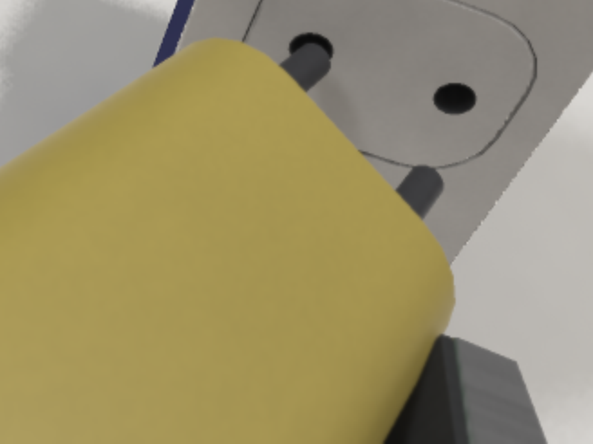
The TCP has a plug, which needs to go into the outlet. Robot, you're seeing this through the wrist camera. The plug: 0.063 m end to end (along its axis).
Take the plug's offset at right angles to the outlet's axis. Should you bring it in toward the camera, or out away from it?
In toward the camera

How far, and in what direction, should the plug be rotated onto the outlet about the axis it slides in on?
13 degrees counterclockwise

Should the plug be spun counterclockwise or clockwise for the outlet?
Counterclockwise

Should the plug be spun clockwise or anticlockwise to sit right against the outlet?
anticlockwise

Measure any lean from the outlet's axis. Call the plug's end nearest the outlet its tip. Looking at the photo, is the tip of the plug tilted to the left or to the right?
To the right.

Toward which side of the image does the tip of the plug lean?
Right

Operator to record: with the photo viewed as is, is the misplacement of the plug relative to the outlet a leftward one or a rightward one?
Leftward

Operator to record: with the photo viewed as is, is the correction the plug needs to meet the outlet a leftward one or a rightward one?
Rightward

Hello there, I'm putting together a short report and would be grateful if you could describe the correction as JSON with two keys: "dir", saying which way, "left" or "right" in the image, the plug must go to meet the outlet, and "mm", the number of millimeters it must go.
{"dir": "right", "mm": 1.1}

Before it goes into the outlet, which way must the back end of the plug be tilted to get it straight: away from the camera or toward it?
The back end must be tilted 11° away from the camera.

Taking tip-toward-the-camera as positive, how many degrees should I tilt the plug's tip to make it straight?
11 degrees

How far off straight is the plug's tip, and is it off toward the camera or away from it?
11°, away from the camera
